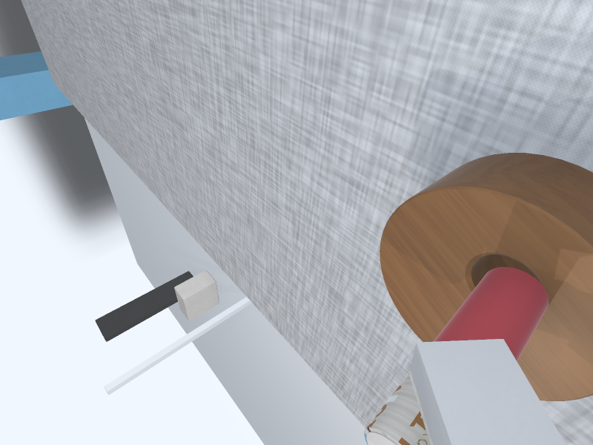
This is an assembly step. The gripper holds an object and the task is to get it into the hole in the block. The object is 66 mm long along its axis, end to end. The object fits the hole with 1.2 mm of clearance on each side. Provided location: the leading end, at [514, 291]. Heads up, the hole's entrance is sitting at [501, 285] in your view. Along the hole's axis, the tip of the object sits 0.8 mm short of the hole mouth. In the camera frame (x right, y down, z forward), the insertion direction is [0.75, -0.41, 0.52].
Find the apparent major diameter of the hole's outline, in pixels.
74 px
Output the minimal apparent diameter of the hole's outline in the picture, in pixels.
50 px
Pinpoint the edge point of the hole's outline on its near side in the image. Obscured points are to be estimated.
[518, 264]
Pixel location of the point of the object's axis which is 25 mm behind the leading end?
[479, 343]
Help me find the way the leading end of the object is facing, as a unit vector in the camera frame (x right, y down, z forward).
[0.71, -0.47, 0.53]
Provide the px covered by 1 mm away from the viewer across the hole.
2.4
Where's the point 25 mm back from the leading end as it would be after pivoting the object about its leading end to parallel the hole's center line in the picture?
[475, 337]
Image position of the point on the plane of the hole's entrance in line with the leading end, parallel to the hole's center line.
[515, 290]
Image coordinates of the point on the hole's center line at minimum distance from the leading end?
[500, 286]
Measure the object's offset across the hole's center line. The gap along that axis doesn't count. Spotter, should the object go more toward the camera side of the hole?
No
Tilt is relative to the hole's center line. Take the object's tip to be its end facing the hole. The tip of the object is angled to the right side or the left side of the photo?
It is angled to the left side.
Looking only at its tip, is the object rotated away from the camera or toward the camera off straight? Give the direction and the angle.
Toward the camera, 2°
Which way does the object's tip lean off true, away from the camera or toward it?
Toward
